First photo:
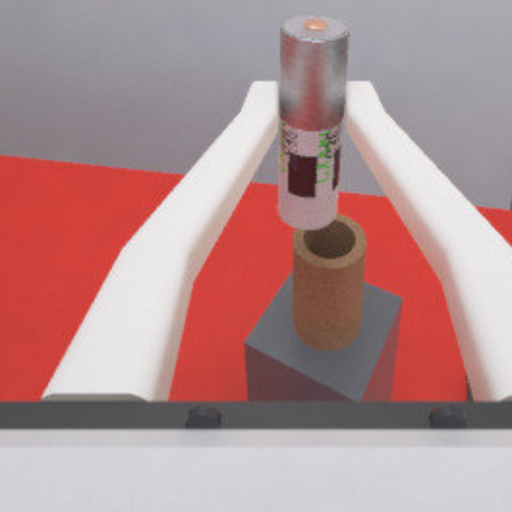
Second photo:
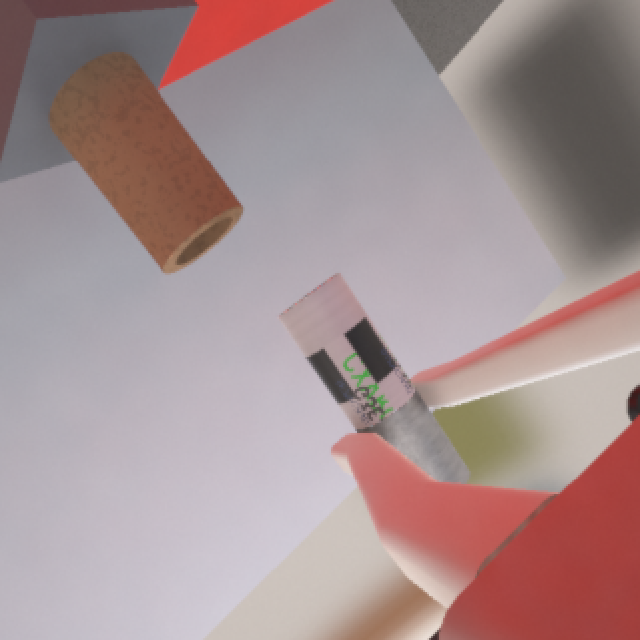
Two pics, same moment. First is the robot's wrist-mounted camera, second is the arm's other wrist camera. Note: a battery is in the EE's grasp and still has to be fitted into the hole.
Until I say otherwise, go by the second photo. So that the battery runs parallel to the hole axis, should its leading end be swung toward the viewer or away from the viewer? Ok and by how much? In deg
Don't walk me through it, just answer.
1.3° away
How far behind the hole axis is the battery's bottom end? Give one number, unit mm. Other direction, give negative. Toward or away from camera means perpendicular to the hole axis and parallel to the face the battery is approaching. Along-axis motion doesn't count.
-12.9
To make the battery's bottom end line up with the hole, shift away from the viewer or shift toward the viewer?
Away
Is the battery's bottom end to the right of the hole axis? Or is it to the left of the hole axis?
Right
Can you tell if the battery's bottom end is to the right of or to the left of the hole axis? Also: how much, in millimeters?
14.7 mm right
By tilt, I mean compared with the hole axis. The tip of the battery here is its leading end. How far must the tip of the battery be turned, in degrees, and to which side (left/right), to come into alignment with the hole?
2.3 degrees, left
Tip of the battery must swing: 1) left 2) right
1
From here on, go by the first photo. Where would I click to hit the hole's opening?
[329, 238]
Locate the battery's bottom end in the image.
[307, 209]
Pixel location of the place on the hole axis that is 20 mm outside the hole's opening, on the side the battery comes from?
[330, 200]
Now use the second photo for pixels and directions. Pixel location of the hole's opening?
[204, 242]
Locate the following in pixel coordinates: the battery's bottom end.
[307, 294]
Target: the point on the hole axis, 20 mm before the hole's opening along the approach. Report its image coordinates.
[246, 297]
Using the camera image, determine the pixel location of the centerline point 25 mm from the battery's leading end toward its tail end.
[357, 367]
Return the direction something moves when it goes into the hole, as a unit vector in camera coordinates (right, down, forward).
[-0.61, -0.77, -0.17]
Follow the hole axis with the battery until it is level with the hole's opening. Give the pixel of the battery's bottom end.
[238, 200]
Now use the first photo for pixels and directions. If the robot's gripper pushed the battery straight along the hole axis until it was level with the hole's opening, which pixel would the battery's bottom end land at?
[306, 272]
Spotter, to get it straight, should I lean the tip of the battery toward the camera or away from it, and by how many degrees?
Away from the camera, 2.1°
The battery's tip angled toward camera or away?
toward
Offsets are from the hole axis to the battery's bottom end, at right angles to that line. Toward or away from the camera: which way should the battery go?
Away from the camera
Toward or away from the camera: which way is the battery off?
Toward the camera
